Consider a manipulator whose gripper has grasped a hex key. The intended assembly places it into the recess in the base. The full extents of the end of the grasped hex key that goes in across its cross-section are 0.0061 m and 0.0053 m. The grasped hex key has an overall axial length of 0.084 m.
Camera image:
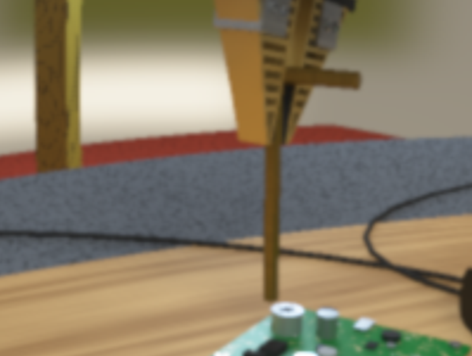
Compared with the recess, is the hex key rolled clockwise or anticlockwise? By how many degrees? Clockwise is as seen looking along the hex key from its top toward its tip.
Unclear from this view: somewhere between 14° clockwise and 52° anticlockwise. A closer look or another angle would help.
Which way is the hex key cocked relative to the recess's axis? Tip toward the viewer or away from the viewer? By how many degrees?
away, 4°
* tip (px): (270, 299)
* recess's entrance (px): (287, 309)
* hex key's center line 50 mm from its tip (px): (272, 165)
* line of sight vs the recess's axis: 69°
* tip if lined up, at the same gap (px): (287, 302)
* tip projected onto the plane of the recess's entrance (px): (270, 306)
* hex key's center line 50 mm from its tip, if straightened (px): (276, 163)
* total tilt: 4°
